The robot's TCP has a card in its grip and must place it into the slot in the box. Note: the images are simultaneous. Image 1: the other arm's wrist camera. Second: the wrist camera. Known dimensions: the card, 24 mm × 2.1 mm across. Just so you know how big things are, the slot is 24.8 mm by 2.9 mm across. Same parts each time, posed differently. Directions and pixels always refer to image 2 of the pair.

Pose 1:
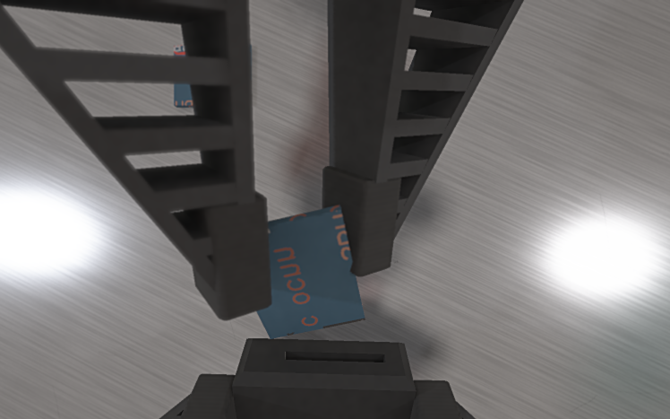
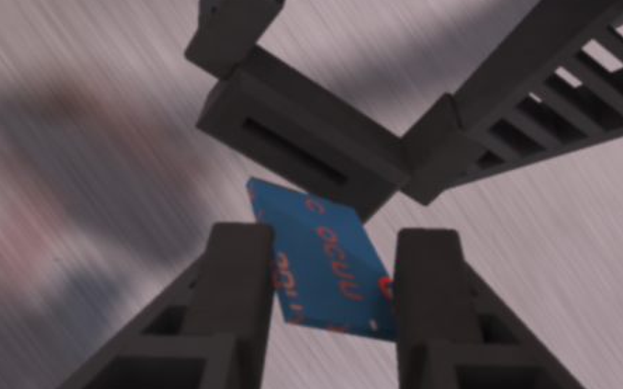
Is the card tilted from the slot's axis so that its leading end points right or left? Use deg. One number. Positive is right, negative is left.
-17.4
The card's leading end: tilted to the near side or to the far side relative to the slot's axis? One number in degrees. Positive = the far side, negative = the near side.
2.4

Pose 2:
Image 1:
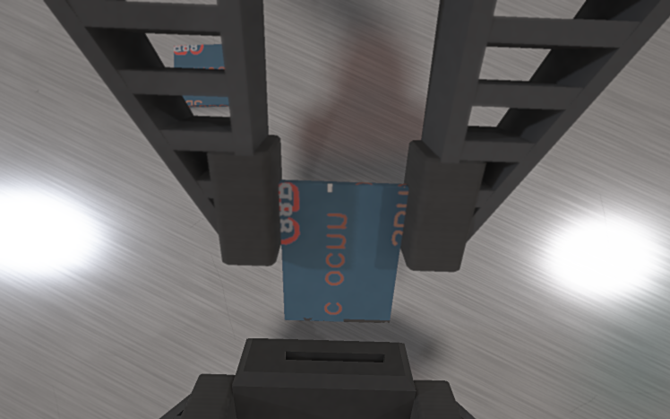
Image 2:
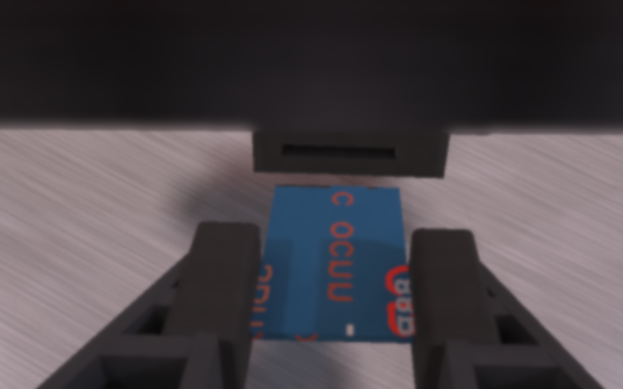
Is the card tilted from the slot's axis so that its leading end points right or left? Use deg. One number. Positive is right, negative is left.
0.0
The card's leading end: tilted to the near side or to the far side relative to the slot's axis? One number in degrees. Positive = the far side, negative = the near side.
0.0

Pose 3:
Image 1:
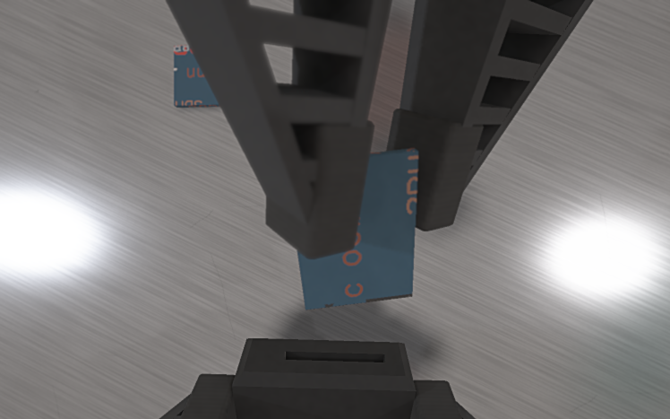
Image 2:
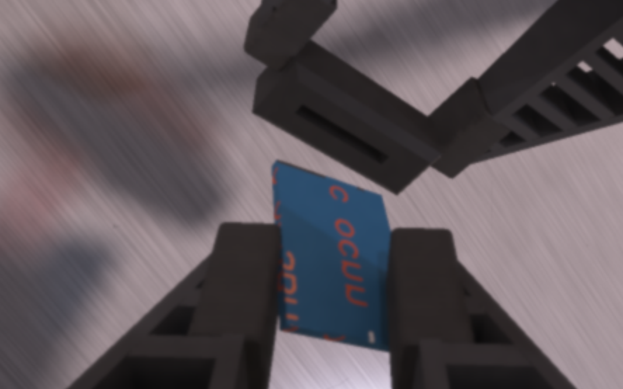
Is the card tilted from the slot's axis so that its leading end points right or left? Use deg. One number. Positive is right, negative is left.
-4.9
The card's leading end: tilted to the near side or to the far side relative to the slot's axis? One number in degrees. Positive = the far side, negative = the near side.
-4.1
